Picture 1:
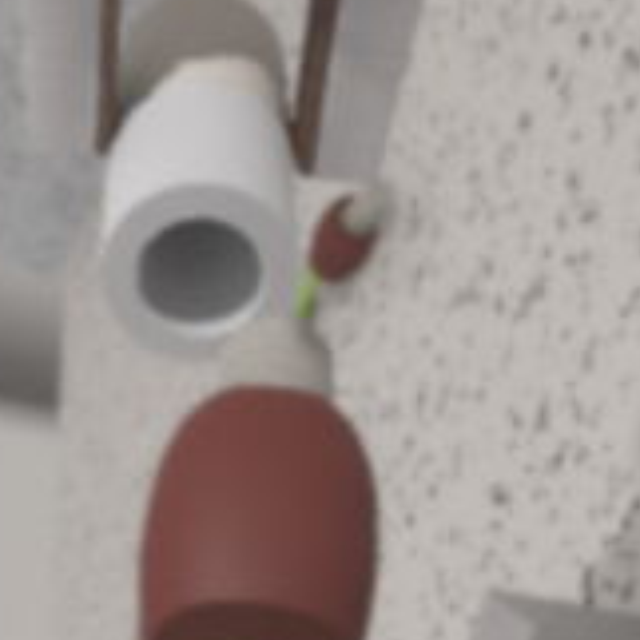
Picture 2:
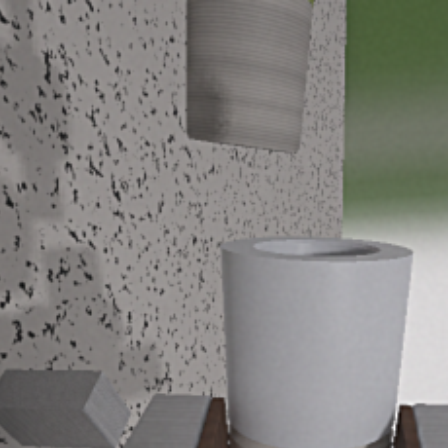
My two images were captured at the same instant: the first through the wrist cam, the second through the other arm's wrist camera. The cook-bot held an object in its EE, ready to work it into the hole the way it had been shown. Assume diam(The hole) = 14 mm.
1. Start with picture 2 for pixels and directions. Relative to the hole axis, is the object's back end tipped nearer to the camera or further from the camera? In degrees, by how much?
1° nearer
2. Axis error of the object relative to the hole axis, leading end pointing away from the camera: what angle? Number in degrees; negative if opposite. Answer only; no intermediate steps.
1
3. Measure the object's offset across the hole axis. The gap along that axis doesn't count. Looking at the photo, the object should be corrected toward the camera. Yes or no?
Yes
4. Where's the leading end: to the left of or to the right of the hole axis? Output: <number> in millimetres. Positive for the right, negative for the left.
-8
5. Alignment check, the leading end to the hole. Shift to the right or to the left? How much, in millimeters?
8 mm right
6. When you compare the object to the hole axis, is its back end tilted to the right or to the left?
Right
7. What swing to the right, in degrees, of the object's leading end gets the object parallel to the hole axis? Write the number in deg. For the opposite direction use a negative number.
5
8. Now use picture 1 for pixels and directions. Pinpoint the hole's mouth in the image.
(200, 278)
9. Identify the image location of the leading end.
(276, 363)
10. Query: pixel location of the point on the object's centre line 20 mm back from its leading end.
(265, 482)
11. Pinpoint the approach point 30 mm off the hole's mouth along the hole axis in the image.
(199, 454)
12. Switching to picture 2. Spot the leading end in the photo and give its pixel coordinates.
(243, 146)
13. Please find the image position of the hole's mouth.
(317, 247)
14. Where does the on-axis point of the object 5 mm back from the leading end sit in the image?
(246, 93)
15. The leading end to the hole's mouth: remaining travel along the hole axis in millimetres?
10 mm
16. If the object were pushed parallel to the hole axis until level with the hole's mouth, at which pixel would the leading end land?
(245, 241)
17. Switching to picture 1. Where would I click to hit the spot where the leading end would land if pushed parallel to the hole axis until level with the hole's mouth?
(274, 309)
